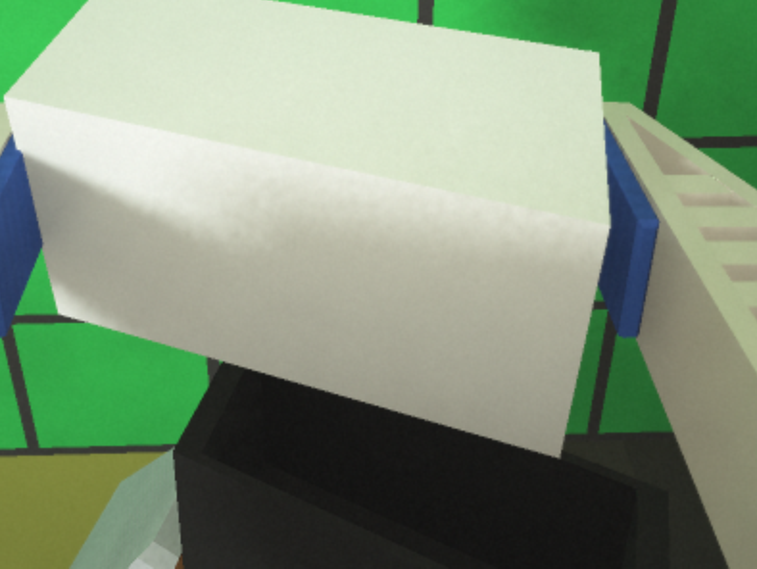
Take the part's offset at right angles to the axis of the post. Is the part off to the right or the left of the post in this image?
The left
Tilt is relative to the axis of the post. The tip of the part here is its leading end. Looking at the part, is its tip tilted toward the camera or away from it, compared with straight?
away
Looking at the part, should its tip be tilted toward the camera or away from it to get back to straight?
toward
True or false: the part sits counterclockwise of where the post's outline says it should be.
True.
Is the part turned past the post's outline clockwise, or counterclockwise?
counterclockwise
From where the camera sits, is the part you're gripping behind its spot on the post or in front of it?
Behind
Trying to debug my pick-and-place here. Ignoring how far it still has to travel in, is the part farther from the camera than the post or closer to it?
Farther
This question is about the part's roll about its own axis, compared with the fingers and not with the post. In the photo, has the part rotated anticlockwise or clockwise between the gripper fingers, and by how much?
It has rotated 16° clockwise between the fingers.
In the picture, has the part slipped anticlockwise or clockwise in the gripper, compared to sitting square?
clockwise
